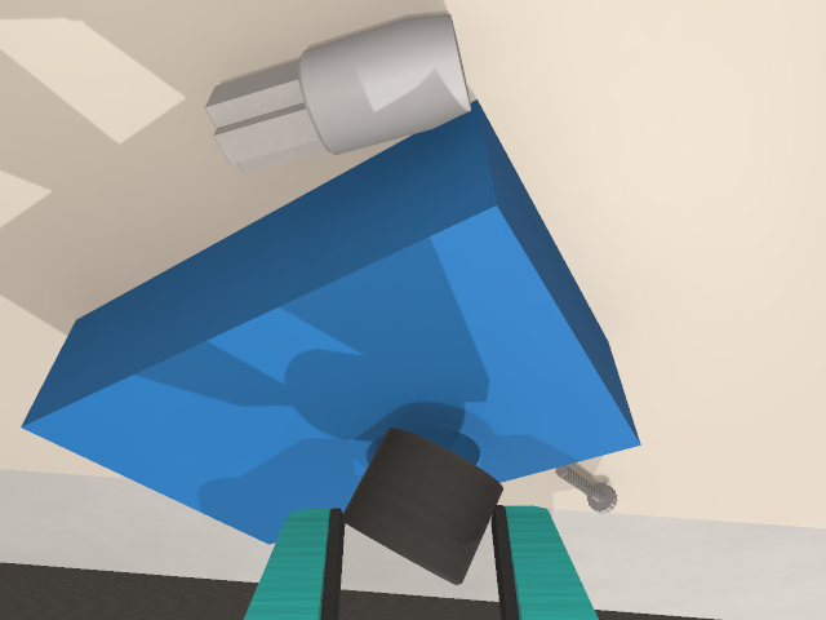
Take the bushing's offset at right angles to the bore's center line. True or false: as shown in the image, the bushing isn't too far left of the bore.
True
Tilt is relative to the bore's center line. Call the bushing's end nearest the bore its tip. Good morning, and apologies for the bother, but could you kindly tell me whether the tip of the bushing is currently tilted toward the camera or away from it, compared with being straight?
Toward
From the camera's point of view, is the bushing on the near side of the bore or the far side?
The near side.
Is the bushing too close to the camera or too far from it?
Too close
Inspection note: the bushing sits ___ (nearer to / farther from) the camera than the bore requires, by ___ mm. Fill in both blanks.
Nearer to, 13.1 mm
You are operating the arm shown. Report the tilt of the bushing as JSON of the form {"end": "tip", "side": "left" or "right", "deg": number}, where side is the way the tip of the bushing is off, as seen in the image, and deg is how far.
{"end": "tip", "side": "right", "deg": 29}
